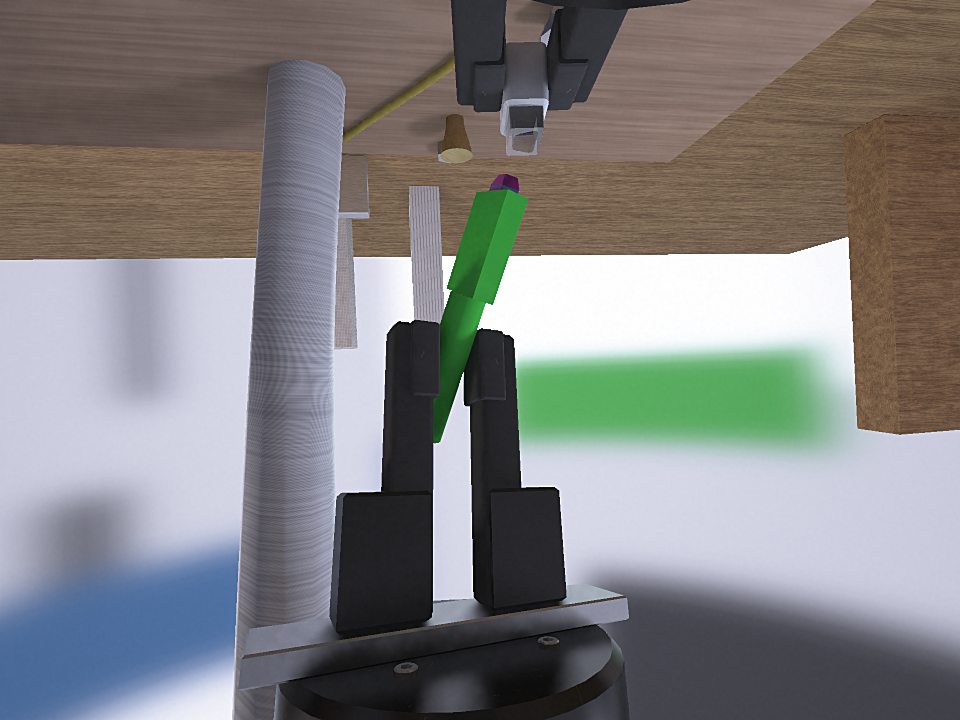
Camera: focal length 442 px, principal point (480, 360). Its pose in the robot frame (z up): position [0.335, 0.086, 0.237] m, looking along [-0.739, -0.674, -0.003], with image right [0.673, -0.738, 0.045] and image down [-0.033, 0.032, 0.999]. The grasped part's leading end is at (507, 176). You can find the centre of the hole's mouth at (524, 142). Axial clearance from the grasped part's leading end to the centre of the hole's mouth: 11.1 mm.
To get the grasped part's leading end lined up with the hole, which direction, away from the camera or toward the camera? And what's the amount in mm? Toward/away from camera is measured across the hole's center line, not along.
Away, 3.0 mm
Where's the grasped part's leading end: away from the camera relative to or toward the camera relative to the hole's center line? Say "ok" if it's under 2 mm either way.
Toward
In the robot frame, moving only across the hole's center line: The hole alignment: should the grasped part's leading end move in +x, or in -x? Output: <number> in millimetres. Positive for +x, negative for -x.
2.0
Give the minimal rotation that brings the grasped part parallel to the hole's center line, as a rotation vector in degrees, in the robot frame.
[8, 22, -1]
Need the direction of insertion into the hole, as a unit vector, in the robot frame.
[-0.02, -0.04, -1.00]
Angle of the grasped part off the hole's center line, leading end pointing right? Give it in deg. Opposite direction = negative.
21
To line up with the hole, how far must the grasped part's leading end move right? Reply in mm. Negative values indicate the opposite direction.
5.3
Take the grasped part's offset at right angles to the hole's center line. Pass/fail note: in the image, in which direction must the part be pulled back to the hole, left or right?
Right
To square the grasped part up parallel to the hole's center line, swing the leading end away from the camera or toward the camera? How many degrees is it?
Away, 10°
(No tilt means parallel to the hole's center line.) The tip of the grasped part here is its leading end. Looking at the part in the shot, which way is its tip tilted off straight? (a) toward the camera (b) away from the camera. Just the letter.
a
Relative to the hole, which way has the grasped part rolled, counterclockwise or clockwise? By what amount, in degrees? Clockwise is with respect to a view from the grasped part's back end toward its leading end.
Clockwise, 28°
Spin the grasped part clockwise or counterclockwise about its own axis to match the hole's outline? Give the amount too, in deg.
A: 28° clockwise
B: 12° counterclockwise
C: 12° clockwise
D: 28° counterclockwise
D
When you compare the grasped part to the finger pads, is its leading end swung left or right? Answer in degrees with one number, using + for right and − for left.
8
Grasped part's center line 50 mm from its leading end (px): (453, 342)
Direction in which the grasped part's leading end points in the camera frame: [0.31, -0.94, -0.15]
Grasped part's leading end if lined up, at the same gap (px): (525, 179)
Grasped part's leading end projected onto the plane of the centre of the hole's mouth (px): (505, 138)
